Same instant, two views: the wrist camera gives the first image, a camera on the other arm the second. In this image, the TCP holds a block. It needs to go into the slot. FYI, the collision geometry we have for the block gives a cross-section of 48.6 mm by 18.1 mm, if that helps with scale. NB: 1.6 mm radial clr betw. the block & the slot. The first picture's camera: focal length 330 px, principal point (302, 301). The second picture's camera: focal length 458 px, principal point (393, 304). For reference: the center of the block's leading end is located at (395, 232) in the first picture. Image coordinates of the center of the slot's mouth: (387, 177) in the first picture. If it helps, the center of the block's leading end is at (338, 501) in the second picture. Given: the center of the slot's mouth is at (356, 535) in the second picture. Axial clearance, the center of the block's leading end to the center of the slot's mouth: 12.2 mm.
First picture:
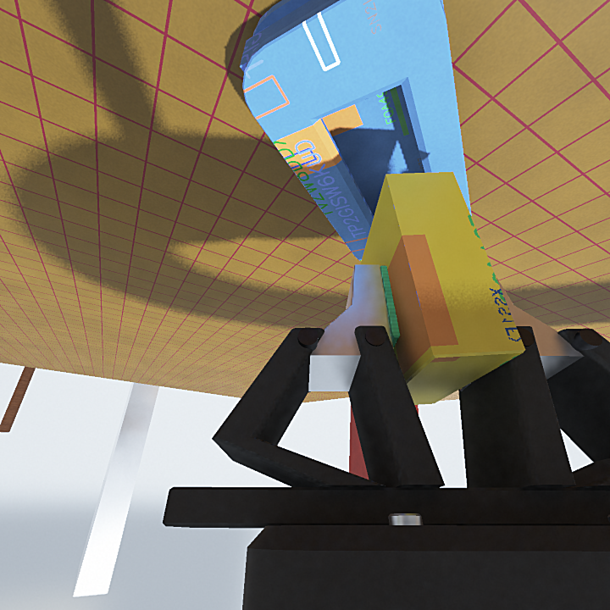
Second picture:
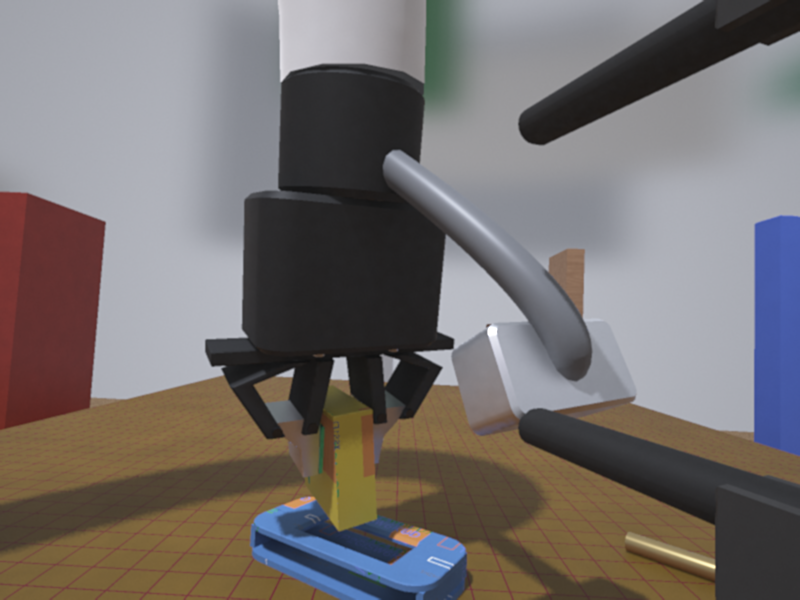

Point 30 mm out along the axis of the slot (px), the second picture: (360, 469)
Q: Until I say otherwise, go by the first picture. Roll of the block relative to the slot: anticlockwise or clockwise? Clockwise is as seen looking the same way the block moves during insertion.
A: Clockwise
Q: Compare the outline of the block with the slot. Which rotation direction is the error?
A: Clockwise
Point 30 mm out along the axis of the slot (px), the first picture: (388, 260)
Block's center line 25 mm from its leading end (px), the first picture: (412, 298)
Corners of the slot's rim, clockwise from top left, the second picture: (299, 527), (329, 513), (416, 543), (390, 562)
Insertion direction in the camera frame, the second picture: [-0.05, 1.00, -0.06]
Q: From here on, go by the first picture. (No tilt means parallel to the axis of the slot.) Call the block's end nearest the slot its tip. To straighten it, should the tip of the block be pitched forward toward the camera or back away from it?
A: The tip should be pitched forward toward the camera.
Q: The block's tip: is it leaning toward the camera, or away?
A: away
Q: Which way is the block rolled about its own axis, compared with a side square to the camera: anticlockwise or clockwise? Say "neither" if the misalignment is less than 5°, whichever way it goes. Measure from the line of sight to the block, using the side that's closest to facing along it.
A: Clockwise
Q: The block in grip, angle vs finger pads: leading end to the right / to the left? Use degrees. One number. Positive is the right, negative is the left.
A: -4
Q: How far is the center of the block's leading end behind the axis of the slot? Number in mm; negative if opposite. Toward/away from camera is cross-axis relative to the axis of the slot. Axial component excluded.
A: 13
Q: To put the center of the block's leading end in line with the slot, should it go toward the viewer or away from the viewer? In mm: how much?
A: 13 mm toward
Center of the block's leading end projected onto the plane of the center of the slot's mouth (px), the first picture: (394, 203)
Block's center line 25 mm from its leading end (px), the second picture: (335, 451)
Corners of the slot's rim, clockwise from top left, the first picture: (320, 122), (401, 88), (436, 217), (378, 230)
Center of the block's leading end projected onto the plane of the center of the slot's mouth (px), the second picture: (336, 527)
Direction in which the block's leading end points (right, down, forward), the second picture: [0.04, 1.00, 0.09]
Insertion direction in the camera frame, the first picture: [0.08, -0.91, 0.40]
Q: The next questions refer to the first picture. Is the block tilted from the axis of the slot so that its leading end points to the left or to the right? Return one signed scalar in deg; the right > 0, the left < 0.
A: -9
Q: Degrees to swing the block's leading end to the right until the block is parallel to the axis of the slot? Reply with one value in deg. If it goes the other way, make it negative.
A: 9
